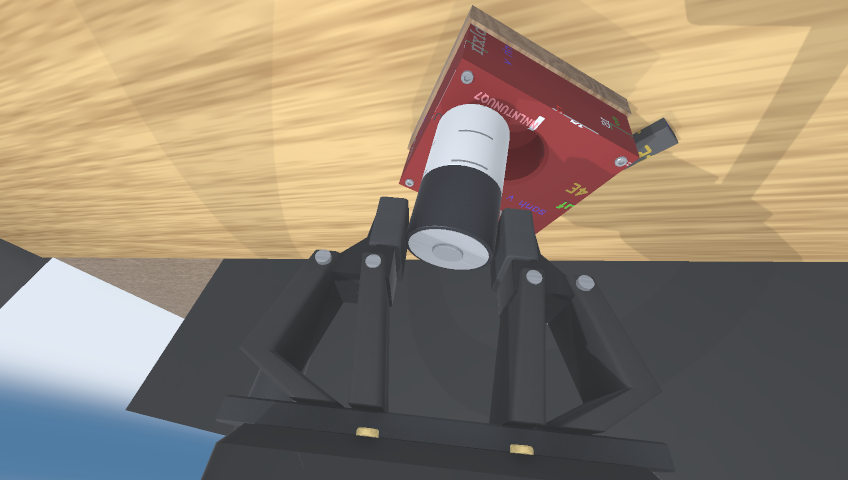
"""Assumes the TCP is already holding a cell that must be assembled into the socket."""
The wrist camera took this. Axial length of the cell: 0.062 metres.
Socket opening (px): [508, 157]
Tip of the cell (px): [472, 135]
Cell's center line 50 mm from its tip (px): [453, 226]
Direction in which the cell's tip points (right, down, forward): [0.22, -0.86, 0.46]
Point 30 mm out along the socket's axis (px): [506, 199]
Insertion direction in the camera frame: [0.18, -0.81, 0.56]

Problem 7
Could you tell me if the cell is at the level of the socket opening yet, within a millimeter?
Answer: No
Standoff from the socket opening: 11.6 mm
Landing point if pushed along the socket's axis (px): [474, 120]
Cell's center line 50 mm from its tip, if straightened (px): [459, 218]
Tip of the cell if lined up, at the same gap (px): [507, 173]

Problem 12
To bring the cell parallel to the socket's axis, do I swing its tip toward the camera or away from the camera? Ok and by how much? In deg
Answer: Away, 6°

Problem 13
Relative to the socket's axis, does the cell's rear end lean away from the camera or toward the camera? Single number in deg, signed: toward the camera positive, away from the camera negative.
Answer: -6

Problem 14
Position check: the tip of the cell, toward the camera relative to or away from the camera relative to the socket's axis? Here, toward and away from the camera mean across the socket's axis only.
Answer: Toward

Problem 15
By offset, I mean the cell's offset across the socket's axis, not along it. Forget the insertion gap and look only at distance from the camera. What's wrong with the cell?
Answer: Too close to the camera.

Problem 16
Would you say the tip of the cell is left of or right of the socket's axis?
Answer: Left

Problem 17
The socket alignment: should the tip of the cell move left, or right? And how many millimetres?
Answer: Right, 18.2 mm

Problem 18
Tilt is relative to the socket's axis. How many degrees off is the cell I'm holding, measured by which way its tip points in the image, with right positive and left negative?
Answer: 3°

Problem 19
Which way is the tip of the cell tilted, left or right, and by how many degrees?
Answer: Right, 3 degrees
